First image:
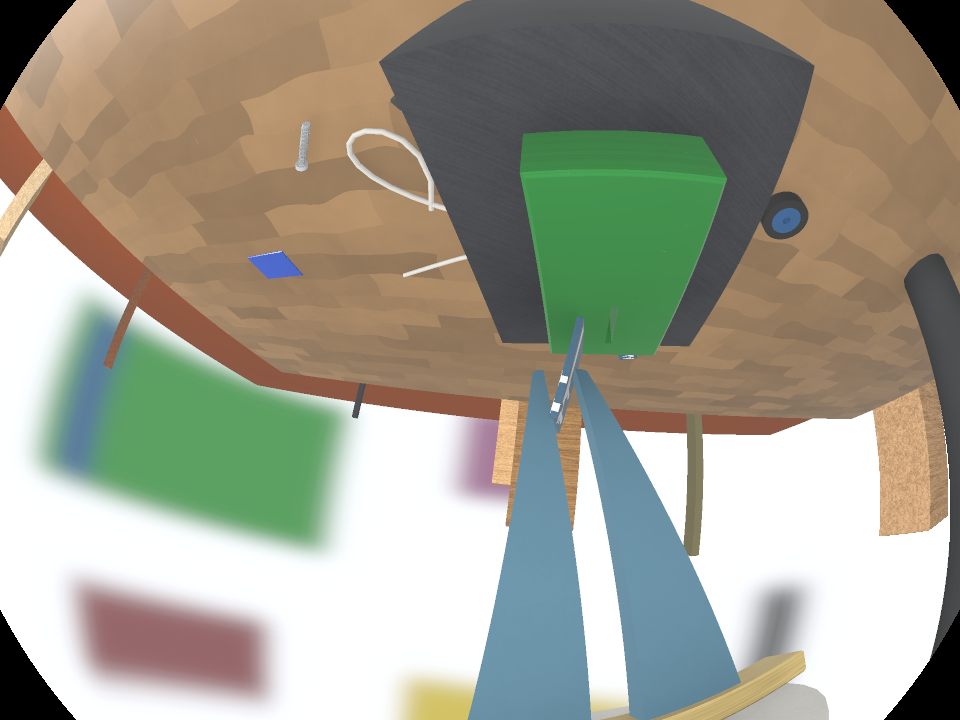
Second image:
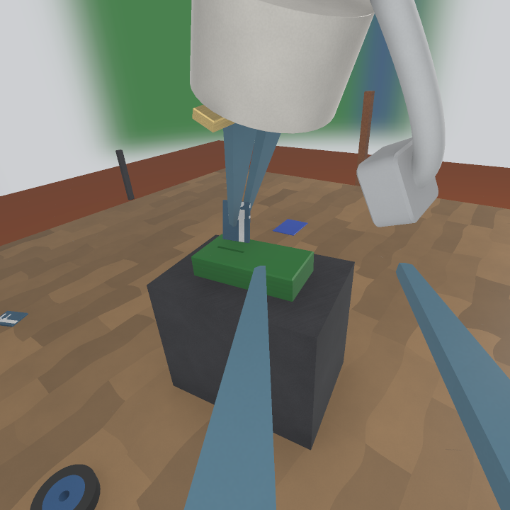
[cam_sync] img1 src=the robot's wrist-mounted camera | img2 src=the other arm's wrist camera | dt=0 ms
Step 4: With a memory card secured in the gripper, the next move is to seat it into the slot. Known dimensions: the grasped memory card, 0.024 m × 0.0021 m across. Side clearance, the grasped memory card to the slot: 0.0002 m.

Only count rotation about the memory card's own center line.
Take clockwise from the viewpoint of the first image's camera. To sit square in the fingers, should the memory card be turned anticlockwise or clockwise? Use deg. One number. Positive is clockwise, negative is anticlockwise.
15

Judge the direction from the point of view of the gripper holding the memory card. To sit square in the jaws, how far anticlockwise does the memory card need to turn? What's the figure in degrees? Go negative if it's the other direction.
-15

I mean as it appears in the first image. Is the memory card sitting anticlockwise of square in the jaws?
Yes

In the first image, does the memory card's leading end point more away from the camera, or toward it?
Away

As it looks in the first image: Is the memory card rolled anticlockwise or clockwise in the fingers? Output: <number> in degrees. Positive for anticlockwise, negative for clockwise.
15
